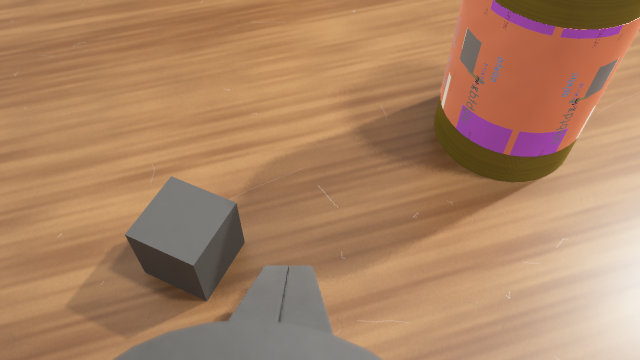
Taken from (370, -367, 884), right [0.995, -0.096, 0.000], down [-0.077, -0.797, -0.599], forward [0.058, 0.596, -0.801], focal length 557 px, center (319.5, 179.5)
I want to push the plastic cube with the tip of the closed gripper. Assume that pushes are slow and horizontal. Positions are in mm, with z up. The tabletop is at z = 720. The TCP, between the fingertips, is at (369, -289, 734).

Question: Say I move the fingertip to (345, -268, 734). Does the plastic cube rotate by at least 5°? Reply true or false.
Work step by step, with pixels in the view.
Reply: The push goes from (288, 271) to (209, 219).
In the view, it goes mostly left.
The center of mass is at (189, 238). Projected to the push's height, it's at (187, 234).
The push's line passes above the center of mass.
Pushing left, above the center of mass, turns it counterclockwise.
Answer: true
